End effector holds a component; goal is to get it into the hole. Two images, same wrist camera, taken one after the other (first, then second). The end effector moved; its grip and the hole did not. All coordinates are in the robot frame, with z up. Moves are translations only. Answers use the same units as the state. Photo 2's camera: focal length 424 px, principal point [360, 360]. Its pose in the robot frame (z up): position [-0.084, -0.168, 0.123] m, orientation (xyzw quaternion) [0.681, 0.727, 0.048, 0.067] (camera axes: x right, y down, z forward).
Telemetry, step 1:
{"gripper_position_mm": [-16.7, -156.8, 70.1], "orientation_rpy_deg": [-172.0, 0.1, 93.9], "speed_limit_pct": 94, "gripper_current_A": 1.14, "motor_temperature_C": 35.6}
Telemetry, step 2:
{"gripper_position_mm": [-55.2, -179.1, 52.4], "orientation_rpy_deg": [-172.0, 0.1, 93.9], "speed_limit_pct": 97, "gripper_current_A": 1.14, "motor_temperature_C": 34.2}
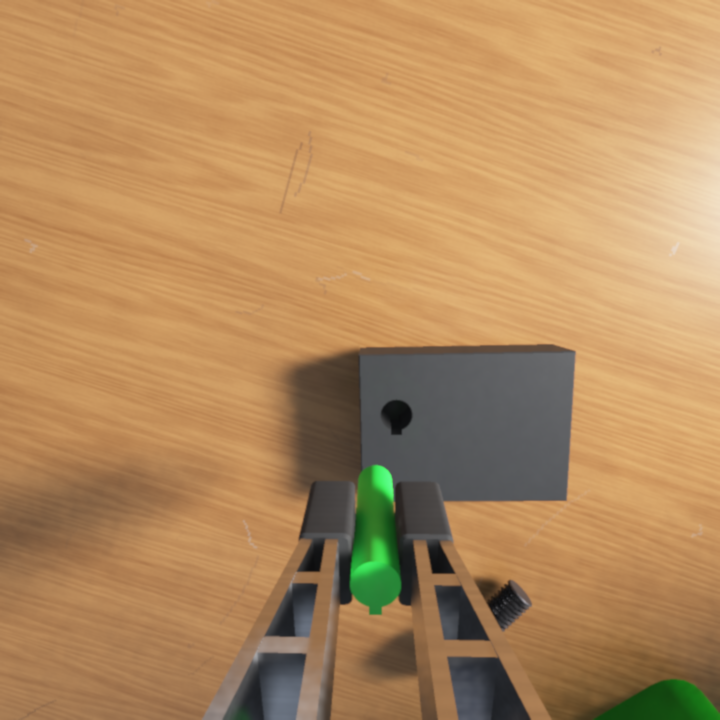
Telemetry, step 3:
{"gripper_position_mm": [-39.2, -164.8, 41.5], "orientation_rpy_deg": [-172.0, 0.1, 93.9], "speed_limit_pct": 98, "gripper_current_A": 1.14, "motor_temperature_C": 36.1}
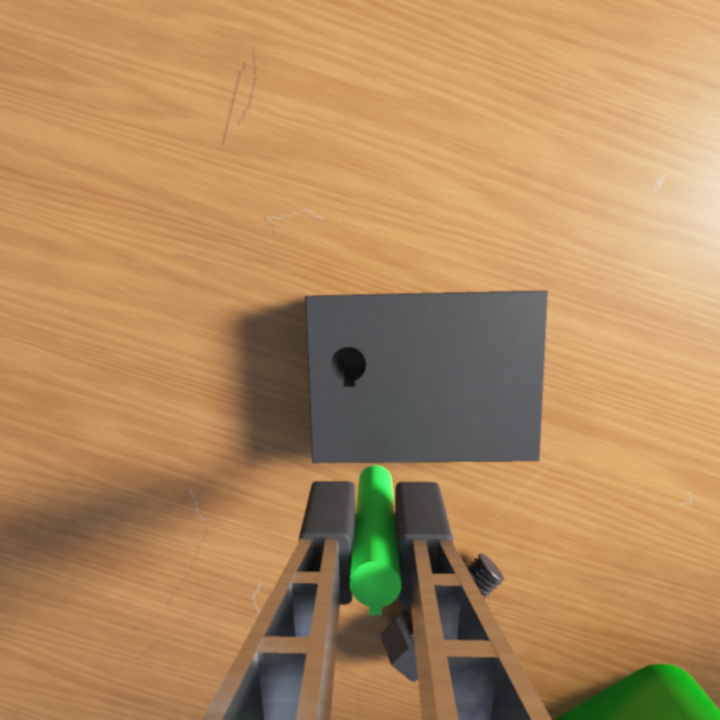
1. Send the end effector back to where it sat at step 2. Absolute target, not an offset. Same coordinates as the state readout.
[-55.2, -179.1, 52.4]
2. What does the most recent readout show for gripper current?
1.14 A
